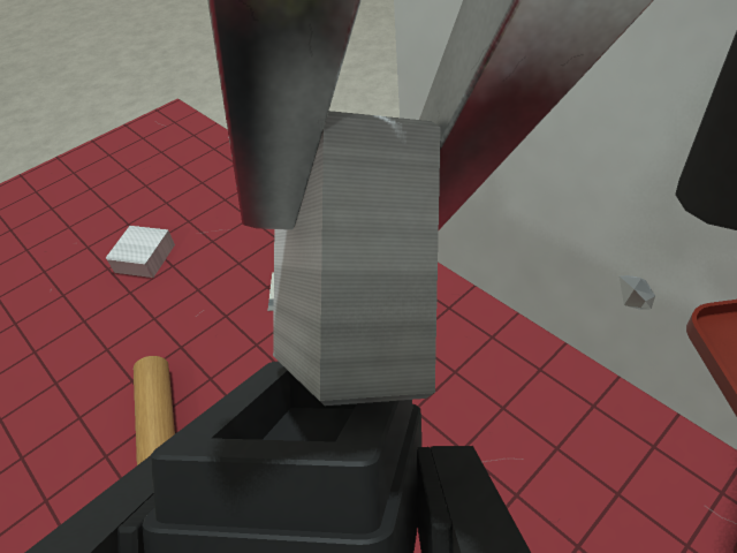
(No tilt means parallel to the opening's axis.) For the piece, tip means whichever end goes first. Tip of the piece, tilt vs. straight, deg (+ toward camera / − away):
4°
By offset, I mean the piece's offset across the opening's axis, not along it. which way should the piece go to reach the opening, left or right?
left
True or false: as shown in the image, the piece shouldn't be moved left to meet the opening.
False
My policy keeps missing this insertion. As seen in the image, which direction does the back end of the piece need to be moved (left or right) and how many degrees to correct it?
Left, 3 degrees
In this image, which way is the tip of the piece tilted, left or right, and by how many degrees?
Left, 3 degrees
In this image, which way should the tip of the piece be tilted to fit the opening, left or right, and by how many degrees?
Right, 3 degrees
